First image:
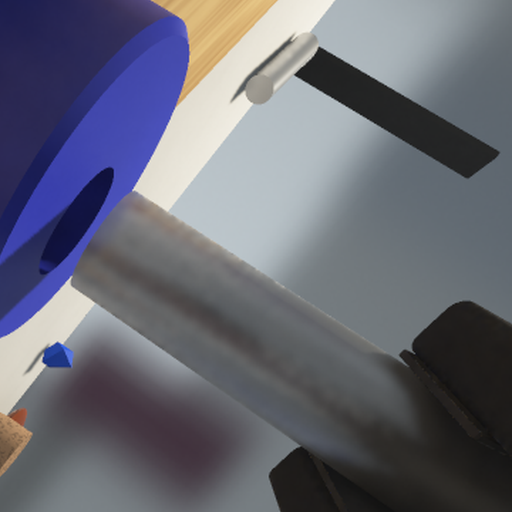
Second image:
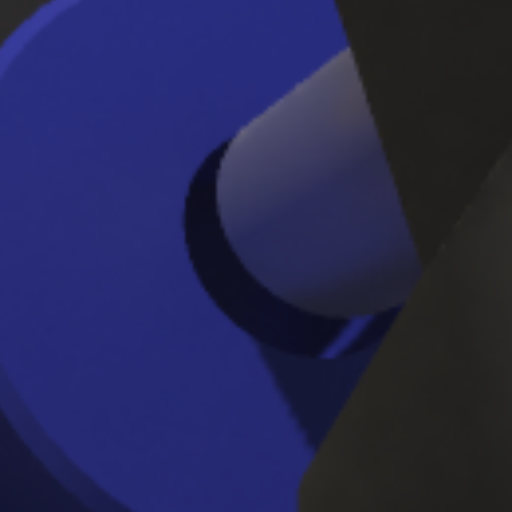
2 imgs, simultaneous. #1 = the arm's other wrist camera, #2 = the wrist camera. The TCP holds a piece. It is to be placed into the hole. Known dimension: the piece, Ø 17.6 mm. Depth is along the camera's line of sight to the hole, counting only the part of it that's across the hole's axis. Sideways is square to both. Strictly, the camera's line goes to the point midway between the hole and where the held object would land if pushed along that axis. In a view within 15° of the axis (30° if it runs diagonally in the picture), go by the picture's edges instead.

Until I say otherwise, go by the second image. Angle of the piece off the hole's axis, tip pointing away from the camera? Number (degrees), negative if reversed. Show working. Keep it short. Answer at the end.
Tip at [324, 209]
10 mm back along its center line: [377, 178]
If it were straight, that would be at [379, 178]
The difference has a component of 1.7 px closer to the camera
At about 11.69 px/mm, that's 1.7 / 11.69 = 0.1 mm
Its back end leans asin(0.1 / 10) = 1° that way, so its tip points farther from the camera
Final answer: 1

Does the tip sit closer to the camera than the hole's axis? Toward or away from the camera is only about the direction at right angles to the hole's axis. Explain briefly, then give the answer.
The second image: tip at [324, 209], hole at [299, 239]
The first image: tip at [103, 240], hole at [76, 223]
Let g be the gap along the axis, d the offset away from the second image's camera, and s the offset downward in the second image
s ≈ -1.1 mm
In the second image it looks 3.0 mm out along the axis: 0.46 g + 0.89 d + 0.01 s = 3.0
In the first image it looks 5.2 mm out along the axis: 0.97 g + 0.18 d - 0.16 s = 5.2
Solving: g = 5.0 mm, d = 0.8 mm
Final answer: no

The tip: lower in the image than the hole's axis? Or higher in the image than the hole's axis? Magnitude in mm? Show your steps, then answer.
Tip at [324, 209], hole at [299, 239]
Gap along the axis ≈ 5.0 mm
Pushed straight in, it lands at [299, 223]
Its miss has a component of 13.9 px up in the image
Scale that way ≈ 12.77 px/mm
Offset = 13.9 / 12.77 = 1.1 mm
Final answer: 1.1 mm higher
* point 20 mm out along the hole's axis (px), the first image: [178, 295]
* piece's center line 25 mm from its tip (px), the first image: [235, 328]
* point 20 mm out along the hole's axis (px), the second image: [410, 179]
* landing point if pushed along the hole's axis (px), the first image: [78, 223]

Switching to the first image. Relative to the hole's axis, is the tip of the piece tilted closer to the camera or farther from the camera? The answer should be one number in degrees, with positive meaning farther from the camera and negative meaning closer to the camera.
0

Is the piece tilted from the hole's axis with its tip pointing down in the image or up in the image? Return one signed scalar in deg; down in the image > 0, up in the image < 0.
1
